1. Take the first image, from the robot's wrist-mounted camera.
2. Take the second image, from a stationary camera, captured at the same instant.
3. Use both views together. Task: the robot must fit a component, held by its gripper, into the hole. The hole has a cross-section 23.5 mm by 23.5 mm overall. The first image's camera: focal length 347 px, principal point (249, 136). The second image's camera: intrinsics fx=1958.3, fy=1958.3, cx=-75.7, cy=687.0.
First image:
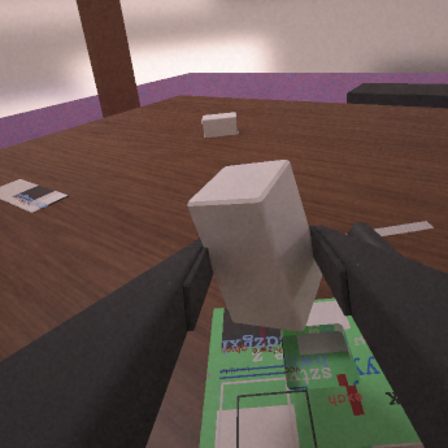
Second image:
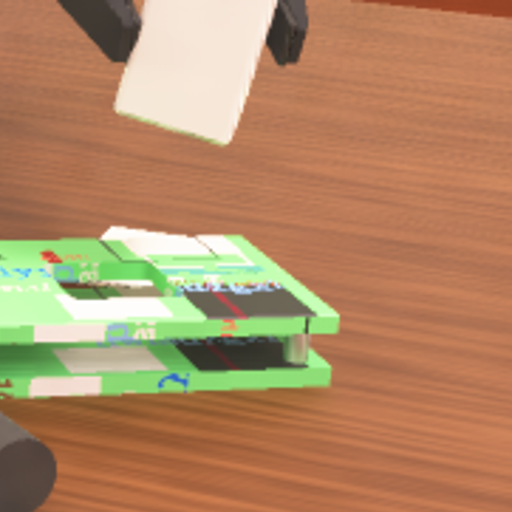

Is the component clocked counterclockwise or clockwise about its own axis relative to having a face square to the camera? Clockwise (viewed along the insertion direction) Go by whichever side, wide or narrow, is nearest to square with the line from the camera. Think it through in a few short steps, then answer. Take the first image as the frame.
Across its tip, its midline runs from (249, 294) to (312, 301)
Square to the camera, that would run from (246, 310) to (311, 285)
So it's rolled about 34° clockwise
Final answer: Clockwise
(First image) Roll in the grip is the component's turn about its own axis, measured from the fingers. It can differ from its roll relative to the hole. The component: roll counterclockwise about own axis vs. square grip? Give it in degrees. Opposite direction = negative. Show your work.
Across its tip, its midline runs from (249, 294) to (312, 301)
Square in the fingers, that would run from (246, 306) to (313, 288)
So it's rolled about 26° clockwise
Final answer: -26
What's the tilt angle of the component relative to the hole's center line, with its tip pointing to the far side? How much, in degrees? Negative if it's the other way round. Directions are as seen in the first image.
-1
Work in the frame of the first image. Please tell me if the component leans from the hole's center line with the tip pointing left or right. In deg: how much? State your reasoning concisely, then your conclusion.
Tip at (279, 297)
30 mm back along its center line: (250, 213)
If it were straight, that would be at (272, 211)
The difference has a component of 21.8 px left
At about 3.54 px/mm, that's 21.8 / 3.54 = 6.2 mm
Its upper end leans asin(6.2 / 30) = 12° that way, so its tip points right
Final answer: Right, 12 deg
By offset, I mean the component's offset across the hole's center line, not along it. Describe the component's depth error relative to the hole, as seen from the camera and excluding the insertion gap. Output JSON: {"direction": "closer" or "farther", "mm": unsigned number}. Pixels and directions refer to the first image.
{"direction": "closer", "mm": 6.0}
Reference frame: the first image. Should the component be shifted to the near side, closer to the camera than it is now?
No
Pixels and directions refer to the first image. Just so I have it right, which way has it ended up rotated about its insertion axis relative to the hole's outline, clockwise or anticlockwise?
Clockwise
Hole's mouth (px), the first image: (317, 353)
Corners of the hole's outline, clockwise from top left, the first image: (279, 328), (341, 323), (362, 384), (287, 390)
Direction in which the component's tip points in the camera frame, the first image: [0.29, 0.92, 0.26]
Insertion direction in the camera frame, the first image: [0.09, 0.95, 0.31]
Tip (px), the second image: (175, 120)
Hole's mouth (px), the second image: (112, 280)
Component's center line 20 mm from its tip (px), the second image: (207, 16)
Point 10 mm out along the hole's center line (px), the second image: (116, 230)
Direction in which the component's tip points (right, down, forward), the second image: [-0.25, 0.85, 0.46]
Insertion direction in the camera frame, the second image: [-0.04, 0.87, 0.48]
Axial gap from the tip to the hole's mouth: 30.0 mm
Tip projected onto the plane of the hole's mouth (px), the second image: (159, 271)
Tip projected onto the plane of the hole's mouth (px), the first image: (285, 370)
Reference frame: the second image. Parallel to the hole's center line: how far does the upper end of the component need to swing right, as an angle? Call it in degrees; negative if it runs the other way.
-12
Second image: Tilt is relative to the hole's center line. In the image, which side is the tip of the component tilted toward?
Left
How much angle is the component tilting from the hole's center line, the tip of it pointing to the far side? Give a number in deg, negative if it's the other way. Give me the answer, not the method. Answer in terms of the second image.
-2
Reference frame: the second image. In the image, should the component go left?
Yes
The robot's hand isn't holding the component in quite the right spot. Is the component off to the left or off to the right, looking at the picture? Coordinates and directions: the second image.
It's off to the right.
